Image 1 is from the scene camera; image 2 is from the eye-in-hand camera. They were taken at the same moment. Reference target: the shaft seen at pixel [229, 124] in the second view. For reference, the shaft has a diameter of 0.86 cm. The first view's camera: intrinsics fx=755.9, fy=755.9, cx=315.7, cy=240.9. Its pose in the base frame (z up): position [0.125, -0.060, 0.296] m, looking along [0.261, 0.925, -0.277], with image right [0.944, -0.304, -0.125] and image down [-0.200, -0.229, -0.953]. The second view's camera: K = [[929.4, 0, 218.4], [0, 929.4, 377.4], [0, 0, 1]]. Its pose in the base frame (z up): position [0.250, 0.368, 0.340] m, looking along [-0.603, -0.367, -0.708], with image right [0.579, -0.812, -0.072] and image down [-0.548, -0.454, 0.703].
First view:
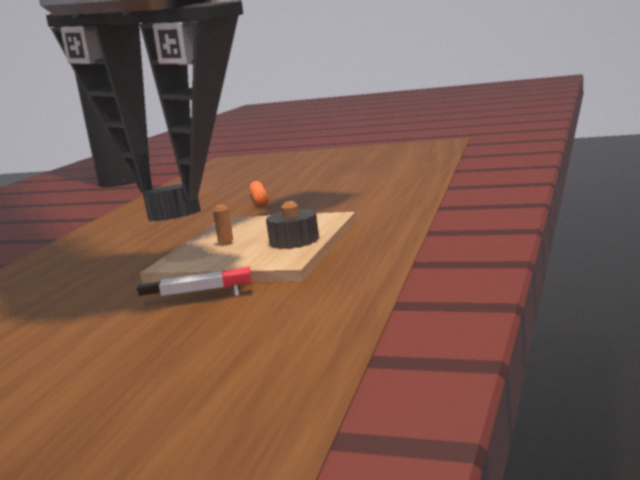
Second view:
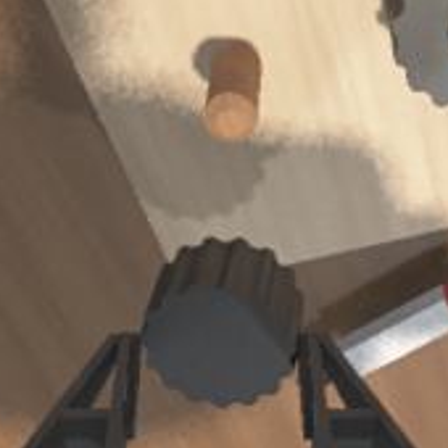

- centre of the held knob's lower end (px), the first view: [174, 215]
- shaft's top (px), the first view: [219, 205]
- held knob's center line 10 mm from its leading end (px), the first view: [170, 195]
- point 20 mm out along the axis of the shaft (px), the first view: [213, 169]
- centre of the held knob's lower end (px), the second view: [229, 299]
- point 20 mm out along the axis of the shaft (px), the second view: [220, 197]
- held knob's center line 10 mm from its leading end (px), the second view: [220, 334]
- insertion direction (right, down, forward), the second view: [0.07, -0.70, 0.71]
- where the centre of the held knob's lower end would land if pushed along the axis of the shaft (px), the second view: [231, 286]
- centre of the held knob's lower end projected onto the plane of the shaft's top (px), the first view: [176, 222]
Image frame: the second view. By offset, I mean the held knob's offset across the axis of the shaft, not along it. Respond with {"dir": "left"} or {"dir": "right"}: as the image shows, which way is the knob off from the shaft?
{"dir": "right"}
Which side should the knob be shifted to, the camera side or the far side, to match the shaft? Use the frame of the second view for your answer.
The camera side, 32.1 mm.
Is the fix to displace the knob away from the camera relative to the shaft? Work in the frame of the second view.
No
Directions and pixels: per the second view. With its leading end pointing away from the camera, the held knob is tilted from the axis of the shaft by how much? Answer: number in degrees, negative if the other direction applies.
3
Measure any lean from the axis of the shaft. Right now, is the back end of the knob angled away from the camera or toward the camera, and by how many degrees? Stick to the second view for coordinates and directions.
Toward the camera, 3 degrees
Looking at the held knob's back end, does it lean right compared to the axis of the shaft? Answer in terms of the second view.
no
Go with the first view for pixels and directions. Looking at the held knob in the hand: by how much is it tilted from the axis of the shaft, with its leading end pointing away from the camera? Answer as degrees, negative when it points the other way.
-6
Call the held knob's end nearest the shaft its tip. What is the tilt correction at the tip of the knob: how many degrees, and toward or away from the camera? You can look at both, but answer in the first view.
6° away from the camera
